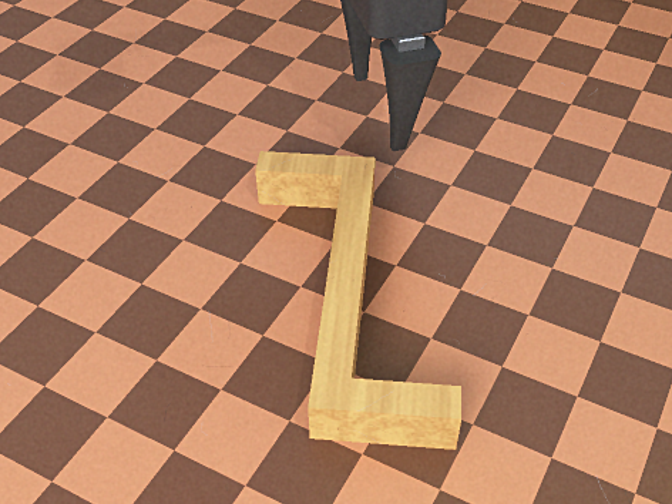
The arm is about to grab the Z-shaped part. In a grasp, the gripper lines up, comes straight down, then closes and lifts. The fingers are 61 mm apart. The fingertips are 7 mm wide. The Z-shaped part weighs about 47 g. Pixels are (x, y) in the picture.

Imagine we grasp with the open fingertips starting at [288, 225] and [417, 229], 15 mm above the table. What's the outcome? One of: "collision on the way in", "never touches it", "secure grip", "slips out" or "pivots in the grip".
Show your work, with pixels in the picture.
Way in: clear.
The fingers overlap it by 7 mm from their tips.
Width at the pads: 15 mm
Once gripped, the pads press on it head-on.
Weight: about 47 g
Center of mass: [346, 282], 32 mm horizontally from the middle of where it's gripped
The pads can hold that.
Answer: secure grip
